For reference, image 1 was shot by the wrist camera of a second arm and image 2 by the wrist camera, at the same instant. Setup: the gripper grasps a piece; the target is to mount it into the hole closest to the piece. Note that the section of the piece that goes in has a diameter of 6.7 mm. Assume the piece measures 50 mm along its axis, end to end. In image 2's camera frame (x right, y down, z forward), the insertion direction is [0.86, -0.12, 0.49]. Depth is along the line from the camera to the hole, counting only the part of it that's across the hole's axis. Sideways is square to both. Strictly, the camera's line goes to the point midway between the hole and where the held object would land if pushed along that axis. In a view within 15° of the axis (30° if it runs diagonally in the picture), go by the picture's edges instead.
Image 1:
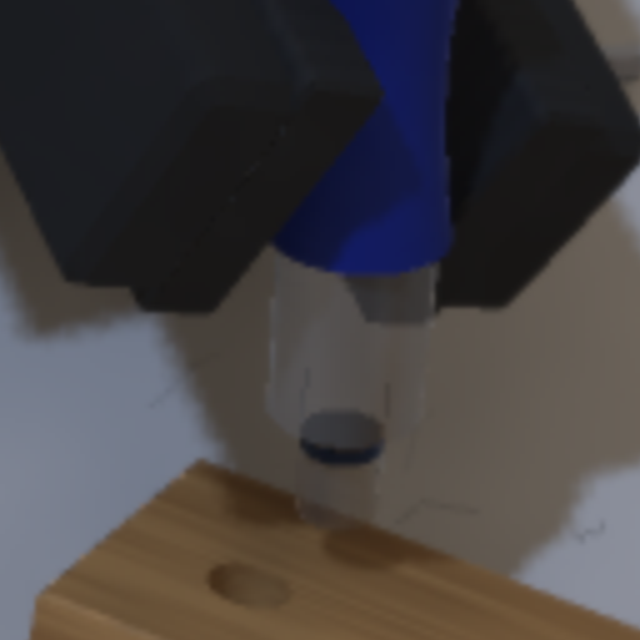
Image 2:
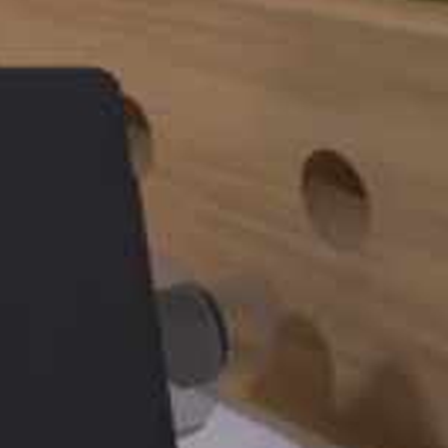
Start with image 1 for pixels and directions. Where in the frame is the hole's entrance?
(249, 585)
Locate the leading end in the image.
(336, 510)
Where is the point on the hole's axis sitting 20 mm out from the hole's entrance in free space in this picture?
(305, 349)
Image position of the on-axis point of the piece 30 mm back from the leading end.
(366, 141)
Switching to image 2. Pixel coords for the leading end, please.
(255, 318)
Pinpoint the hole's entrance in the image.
(334, 201)
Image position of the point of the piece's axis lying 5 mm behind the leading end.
(201, 331)
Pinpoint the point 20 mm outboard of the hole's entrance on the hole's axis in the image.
(84, 274)
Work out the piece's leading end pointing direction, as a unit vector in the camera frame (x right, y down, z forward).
[0.80, -0.01, 0.60]
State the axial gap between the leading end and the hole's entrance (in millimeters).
4.9 mm
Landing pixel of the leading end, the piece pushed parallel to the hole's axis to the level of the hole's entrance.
(311, 299)
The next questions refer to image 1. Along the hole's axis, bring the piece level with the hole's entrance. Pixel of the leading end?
(322, 564)
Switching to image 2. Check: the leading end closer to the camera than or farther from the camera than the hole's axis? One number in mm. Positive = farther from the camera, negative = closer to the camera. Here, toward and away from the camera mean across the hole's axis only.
6.2
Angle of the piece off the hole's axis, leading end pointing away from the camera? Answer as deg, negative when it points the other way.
9
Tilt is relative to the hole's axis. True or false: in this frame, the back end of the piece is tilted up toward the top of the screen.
True
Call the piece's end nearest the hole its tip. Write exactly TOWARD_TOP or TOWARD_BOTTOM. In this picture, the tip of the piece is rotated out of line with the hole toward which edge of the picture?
TOWARD_BOTTOM
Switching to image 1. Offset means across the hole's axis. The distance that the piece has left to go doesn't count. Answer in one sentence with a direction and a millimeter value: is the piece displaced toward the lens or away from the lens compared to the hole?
It is displaced 6.5 mm away from the lens.
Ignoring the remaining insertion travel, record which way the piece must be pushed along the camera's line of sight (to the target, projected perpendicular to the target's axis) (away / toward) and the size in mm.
Toward, 6.5 mm
